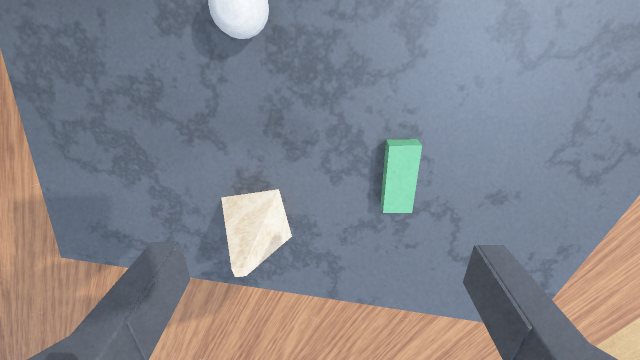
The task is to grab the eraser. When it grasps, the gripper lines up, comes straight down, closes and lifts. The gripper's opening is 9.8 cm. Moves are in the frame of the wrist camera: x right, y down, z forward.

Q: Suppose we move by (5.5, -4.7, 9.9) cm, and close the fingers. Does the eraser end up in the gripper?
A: Yes.
